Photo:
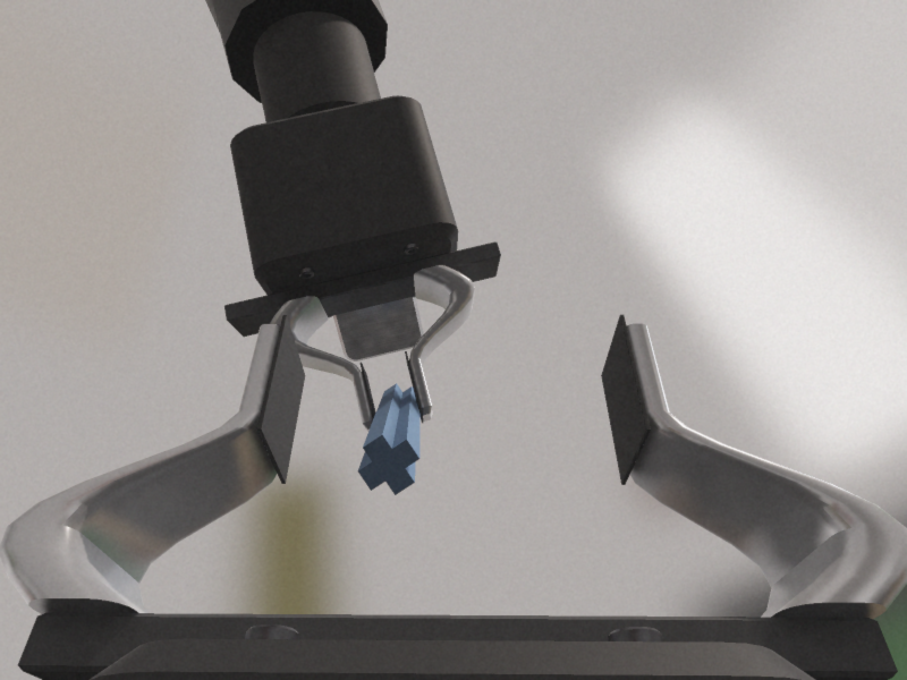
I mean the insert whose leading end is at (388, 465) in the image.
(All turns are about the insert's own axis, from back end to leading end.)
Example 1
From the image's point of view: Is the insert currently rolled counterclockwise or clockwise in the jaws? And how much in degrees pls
20 deg counterclockwise
